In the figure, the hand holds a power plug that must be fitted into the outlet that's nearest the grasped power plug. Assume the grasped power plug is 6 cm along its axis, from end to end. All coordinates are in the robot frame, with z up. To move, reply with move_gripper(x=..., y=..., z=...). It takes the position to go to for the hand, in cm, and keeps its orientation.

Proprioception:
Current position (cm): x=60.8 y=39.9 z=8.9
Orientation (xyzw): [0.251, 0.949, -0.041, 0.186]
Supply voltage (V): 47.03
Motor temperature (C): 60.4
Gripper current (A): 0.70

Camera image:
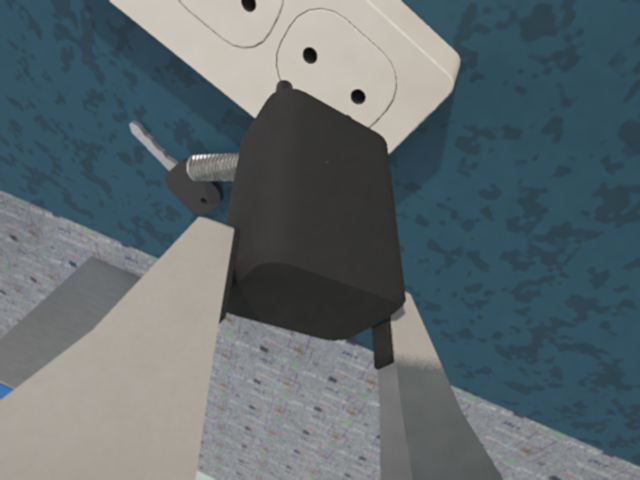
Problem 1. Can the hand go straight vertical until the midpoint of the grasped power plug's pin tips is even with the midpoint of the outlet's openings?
move_gripper(x=60.8, y=39.9, z=6.7)
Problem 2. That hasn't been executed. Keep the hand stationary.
move_gripper(x=60.8, y=39.9, z=8.9)
